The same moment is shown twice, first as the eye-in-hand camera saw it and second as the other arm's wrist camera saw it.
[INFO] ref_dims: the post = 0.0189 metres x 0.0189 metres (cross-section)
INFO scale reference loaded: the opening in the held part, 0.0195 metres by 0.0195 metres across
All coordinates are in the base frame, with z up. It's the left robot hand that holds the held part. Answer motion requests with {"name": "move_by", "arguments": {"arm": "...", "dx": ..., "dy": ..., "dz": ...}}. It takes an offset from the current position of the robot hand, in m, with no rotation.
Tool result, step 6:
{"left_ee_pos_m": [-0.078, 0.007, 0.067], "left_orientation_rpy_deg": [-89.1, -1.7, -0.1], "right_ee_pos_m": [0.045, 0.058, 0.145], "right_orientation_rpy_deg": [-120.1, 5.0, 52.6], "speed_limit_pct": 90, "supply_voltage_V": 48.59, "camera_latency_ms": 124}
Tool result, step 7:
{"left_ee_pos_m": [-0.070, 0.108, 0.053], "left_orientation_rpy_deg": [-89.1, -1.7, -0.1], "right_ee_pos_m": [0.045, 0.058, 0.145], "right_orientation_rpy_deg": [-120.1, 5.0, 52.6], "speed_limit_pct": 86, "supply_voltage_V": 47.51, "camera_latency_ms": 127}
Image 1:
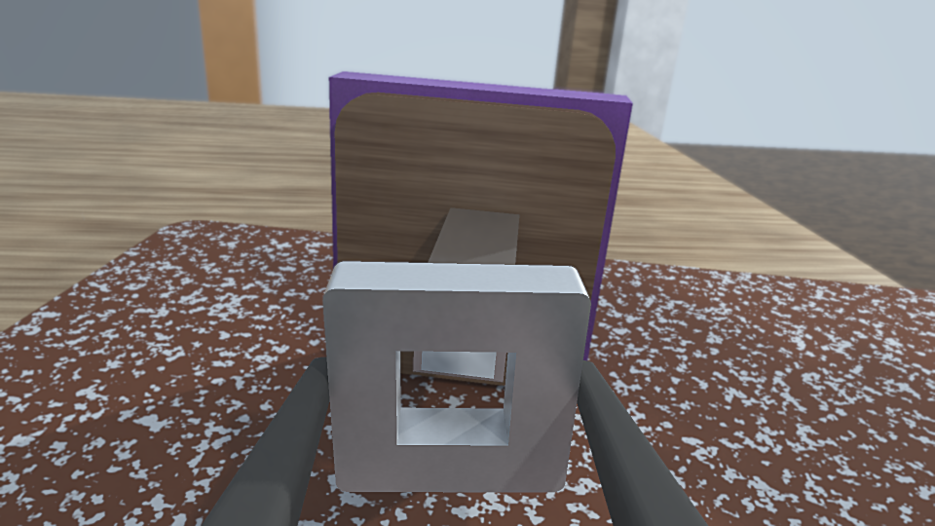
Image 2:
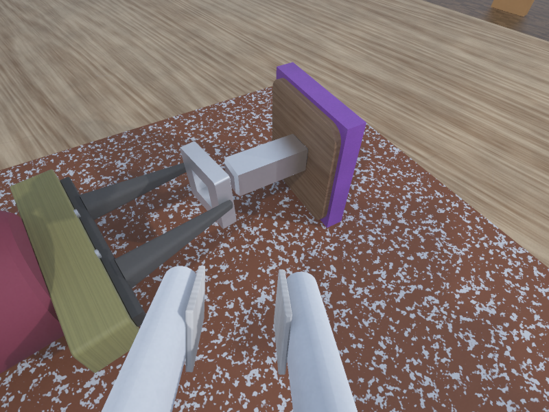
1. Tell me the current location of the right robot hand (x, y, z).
[0.045, 0.058, 0.145]
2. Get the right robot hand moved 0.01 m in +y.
{"name": "move_by", "arguments": {"arm": "right", "dx": 0.000, "dy": 0.010, "dz": 0.000}}
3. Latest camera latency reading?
127 ms
